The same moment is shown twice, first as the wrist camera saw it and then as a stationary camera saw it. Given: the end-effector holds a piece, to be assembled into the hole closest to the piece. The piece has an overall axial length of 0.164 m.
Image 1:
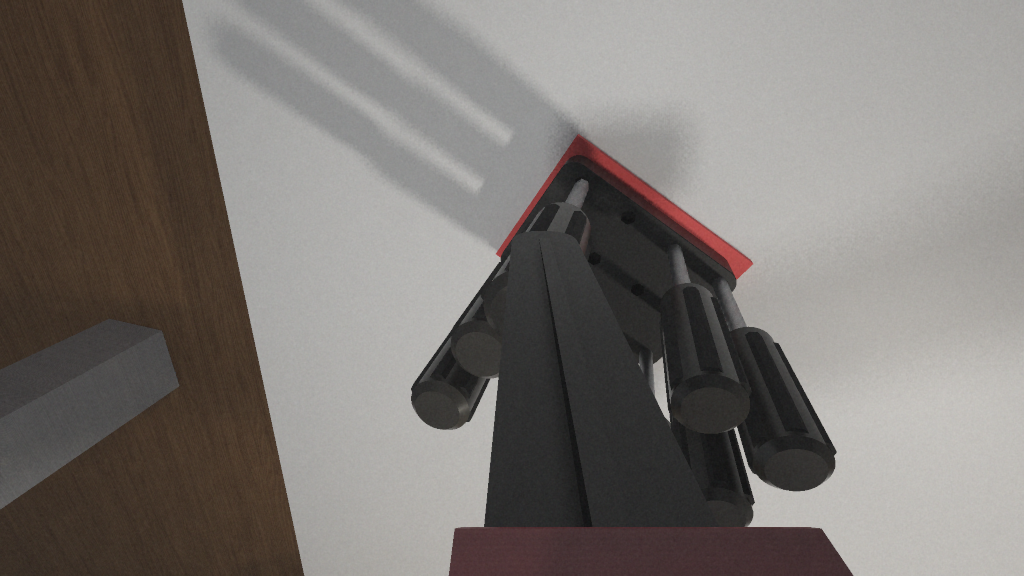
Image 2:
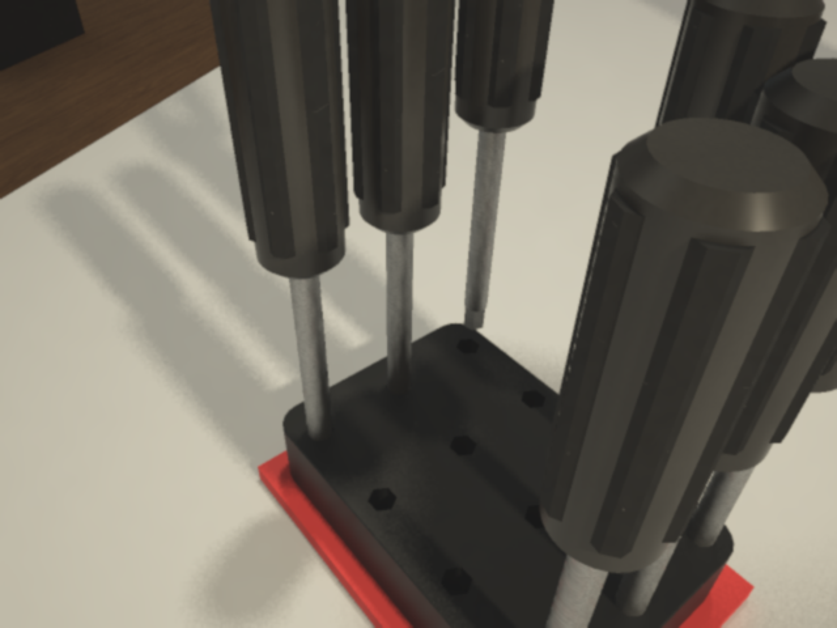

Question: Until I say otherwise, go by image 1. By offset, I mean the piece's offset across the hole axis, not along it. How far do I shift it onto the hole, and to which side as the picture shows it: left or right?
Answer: 1 mm to the left

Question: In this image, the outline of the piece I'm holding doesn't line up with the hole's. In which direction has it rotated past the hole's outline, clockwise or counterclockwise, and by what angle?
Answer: Counterclockwise, 12°.

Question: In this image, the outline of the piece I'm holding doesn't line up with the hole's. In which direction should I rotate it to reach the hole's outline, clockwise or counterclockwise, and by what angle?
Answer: Clockwise, 12°.

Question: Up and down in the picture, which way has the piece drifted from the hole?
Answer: Up
